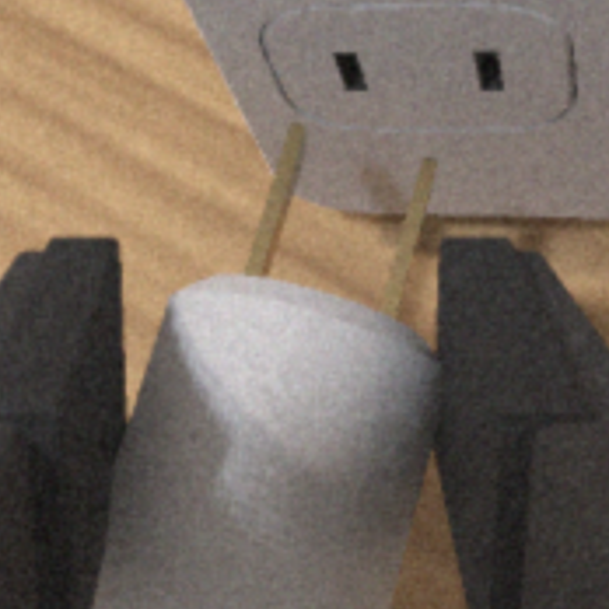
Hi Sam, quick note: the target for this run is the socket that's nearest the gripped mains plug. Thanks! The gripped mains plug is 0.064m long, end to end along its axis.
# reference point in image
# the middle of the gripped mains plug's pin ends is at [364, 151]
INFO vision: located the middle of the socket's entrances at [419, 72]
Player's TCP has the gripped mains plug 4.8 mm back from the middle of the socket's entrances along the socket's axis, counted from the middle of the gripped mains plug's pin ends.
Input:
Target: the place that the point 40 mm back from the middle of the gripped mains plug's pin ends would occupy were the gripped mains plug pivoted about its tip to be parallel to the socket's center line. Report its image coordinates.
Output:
[312, 573]

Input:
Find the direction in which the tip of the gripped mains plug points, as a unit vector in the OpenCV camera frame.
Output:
[0.28, -0.92, 0.27]

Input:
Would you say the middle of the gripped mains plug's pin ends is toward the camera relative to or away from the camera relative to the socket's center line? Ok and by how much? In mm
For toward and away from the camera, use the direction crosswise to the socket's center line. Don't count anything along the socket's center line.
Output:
away, 8 mm

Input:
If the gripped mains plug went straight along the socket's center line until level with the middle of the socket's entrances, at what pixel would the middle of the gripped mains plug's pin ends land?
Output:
[369, 106]

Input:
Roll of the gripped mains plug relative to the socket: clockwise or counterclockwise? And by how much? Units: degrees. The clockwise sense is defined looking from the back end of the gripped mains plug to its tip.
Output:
clockwise, 13 degrees

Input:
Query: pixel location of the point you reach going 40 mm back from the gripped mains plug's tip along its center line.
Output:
[241, 564]

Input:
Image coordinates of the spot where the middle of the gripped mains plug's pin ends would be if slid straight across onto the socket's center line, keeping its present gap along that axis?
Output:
[414, 118]

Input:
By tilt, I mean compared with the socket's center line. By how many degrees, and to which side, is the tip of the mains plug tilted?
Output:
9° to the right

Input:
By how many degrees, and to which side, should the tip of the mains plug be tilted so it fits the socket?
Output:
9° to the left

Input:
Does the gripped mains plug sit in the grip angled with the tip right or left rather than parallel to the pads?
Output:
right

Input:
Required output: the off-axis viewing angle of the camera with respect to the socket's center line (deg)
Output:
60 degrees

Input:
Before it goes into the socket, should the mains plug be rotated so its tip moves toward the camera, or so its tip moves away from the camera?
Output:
It should be rotated so its tip moves away from the camera.

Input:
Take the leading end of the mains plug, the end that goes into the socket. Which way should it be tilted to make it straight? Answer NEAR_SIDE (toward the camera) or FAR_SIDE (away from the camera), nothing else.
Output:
FAR_SIDE

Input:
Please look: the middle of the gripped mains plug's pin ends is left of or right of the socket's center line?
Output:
left

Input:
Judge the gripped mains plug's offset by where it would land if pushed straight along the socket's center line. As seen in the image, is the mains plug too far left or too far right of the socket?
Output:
Too far left

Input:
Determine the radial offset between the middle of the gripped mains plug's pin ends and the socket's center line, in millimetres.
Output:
9 mm
